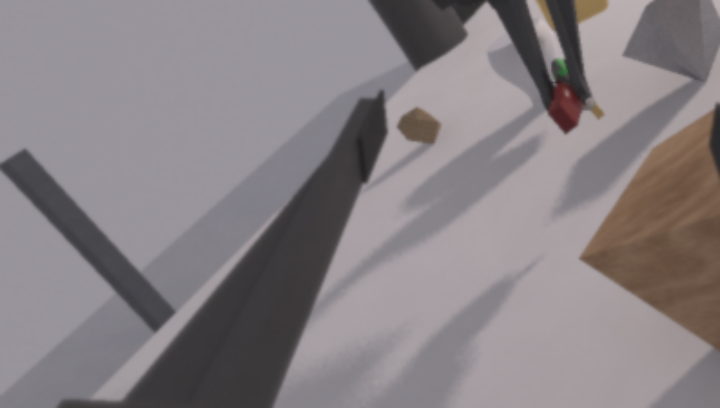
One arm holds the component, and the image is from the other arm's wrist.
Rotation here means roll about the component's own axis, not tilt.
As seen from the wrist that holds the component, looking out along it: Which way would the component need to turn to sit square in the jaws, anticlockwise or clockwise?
Anticlockwise
